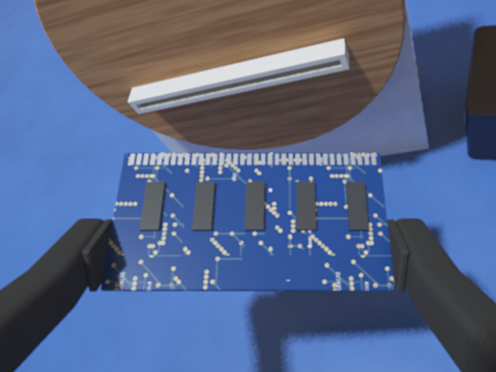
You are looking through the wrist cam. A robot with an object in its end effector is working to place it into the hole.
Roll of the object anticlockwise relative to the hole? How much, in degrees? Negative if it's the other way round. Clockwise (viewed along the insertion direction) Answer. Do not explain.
-20
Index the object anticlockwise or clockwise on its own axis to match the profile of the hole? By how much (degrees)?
anticlockwise, 20°
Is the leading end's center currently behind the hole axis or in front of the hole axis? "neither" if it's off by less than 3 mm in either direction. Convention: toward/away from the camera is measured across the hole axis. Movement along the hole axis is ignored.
in front
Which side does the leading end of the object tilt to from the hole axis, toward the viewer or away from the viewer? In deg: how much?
toward, 6°
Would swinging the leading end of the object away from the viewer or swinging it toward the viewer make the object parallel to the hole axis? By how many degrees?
away, 6°
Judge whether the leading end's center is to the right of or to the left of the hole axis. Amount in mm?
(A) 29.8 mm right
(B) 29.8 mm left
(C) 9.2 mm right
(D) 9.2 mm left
C
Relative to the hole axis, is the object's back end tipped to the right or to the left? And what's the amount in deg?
right, 4°
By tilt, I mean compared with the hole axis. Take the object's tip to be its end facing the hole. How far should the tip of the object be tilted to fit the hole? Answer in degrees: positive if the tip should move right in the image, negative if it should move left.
+4°
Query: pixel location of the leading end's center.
(252, 153)
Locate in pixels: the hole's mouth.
(231, 86)
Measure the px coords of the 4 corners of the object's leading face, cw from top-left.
(130, 152), (374, 152), (373, 155), (131, 155)
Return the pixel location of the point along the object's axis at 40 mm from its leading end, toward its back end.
(247, 290)
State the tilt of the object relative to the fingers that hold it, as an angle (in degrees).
41°
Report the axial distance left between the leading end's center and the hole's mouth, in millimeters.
31.2 mm
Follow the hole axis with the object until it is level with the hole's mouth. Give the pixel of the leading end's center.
(261, 77)
